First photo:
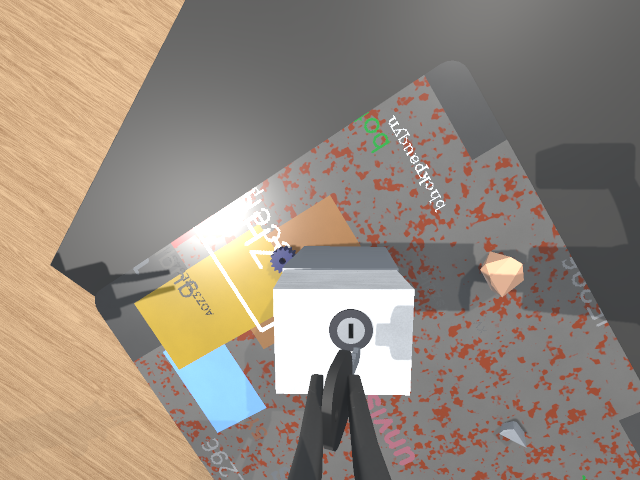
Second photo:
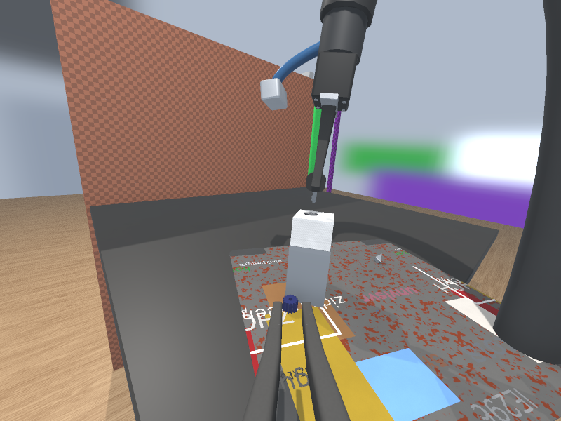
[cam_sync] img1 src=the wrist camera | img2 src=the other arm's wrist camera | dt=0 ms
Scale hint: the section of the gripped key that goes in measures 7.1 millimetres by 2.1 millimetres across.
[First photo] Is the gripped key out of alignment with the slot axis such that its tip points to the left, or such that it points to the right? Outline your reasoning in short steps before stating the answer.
Tip at (358, 349)
30 mm back along its center line: (340, 393)
If it were straight, that would be at (366, 392)
The difference has a component of 26.3 px to the left
At about 2.98 px/mm, that's 26.3 / 2.98 = 8.8 mm
Its tail end leans asin(8.8 / 30) = 17° that way, so its tip points to the right
Final answer: right

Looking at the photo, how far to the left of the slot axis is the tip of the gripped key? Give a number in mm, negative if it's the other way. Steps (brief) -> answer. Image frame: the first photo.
Tip at (358, 349), slot at (350, 330)
Gap along the axis ≈ 15.8 mm
Pushed straight in, it lands at (355, 333)
Its miss has a component of 3.6 px to the right
Scale that way ≈ 2.11 px/mm
Offset = 3.6 / 2.11 = 1.7 mm
Final answer: -1.7

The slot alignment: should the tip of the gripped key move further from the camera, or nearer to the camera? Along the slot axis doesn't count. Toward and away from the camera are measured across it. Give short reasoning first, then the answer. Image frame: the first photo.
The first photo: tip at (358, 349), slot at (350, 330)
The second photo: tip at (313, 202), slot at (310, 213)
Let g be the gap along the axis, d the offset away from the first photo's camera, and s the offset to the right in the first photo
s ≈ 1.7 mm
In the first photo it looks 8.1 mm out along the axis: 0.41 g + 0.91 d - 0.01 s = 8.1
In the second photo it looks 15.8 mm out along the axis: 0.98 g + 0.02 d + 0.18 s = 15.8
Solving: g = 15.8 mm, d = 1.8 mm
Final answer: nearer
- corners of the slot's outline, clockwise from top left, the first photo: (348, 323), (353, 323), (353, 338), (348, 338)
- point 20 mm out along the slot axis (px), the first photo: (354, 351)
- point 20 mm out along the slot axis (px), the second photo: (312, 200)
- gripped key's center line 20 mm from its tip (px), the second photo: (314, 190)
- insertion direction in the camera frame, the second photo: [-0.08, 0.98, 0.18]
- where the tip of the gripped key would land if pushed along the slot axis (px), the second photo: (311, 213)
